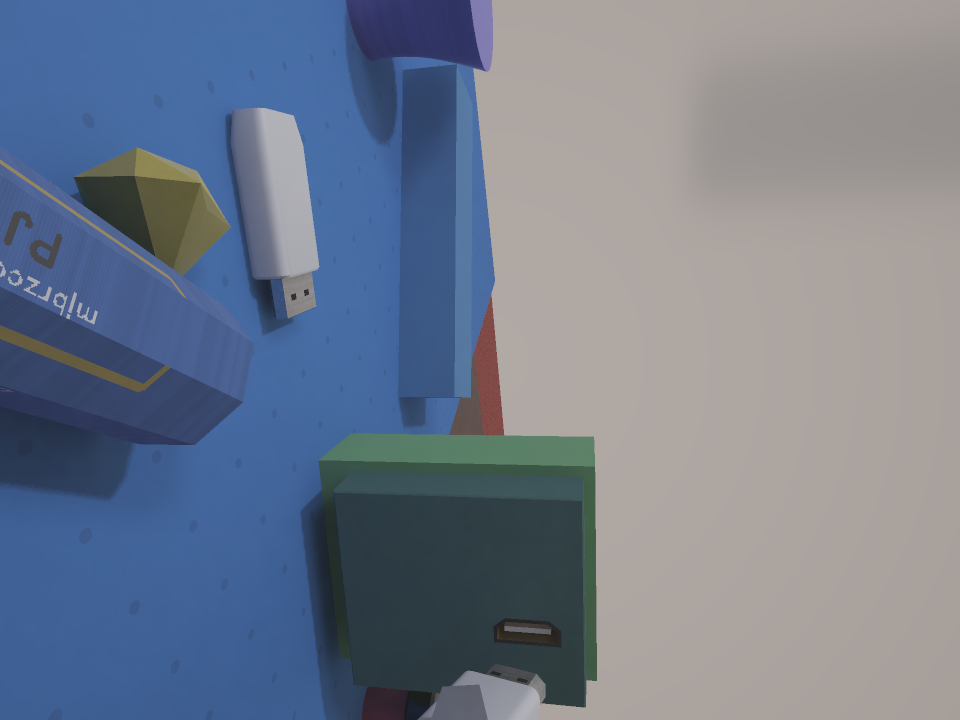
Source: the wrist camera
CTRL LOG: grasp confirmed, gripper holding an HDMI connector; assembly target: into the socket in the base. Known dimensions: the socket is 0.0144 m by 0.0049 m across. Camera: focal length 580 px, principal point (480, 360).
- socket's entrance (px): (527, 632)
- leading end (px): (515, 678)
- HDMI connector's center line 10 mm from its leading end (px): (498, 700)
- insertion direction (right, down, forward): [0.18, -0.20, 0.96]
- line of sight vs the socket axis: 37°
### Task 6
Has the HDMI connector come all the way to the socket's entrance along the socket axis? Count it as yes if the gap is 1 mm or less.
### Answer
no
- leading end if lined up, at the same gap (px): (522, 665)
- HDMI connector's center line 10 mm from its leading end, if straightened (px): (510, 714)
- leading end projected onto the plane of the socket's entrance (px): (521, 644)
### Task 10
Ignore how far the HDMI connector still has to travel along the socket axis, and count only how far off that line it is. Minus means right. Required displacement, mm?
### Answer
-0.9 mm
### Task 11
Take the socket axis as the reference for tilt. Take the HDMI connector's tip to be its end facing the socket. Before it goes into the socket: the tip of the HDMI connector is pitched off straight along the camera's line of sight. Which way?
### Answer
Away from the lens
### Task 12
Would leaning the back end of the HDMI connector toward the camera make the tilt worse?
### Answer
Yes
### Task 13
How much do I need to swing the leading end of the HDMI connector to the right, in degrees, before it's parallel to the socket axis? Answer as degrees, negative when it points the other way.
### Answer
-16
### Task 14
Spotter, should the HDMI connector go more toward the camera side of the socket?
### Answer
Yes
